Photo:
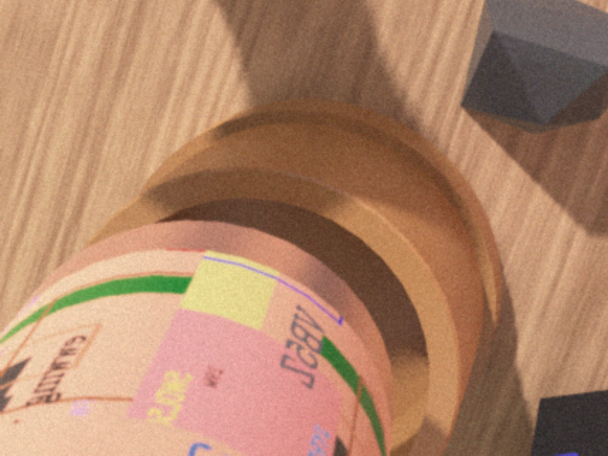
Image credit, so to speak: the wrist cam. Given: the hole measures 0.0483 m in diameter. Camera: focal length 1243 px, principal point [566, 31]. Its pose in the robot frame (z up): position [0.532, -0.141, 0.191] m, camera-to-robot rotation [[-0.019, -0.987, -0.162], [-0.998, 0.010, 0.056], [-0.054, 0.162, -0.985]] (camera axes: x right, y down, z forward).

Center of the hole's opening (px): [254, 368]
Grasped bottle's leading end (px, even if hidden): [202, 392]
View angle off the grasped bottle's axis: 31°
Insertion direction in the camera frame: [0.05, -0.16, 0.99]
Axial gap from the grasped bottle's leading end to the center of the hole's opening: 2.25 cm
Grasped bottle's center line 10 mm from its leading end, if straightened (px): [171, 433]
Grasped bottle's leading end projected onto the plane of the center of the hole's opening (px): [259, 318]

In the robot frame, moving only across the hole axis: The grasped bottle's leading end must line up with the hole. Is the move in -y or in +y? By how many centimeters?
+y, 0.11 cm

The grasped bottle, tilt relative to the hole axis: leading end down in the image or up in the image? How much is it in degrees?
Up, 4°

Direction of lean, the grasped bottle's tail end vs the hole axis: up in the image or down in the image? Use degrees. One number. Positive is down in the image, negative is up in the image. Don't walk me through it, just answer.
4

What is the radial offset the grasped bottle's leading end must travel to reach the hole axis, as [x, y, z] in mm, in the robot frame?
[-7.2, 1.1, 0.0]

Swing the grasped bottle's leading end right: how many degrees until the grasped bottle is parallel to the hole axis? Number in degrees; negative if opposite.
8

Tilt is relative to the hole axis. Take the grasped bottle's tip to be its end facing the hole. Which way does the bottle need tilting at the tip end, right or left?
Right

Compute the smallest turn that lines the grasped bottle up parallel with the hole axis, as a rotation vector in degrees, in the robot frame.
[-8, 4, 0]

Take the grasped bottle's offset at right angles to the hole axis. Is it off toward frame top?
Yes

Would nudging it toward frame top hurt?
Yes

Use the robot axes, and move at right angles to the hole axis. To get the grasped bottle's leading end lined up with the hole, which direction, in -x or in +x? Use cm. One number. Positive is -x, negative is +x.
0.72
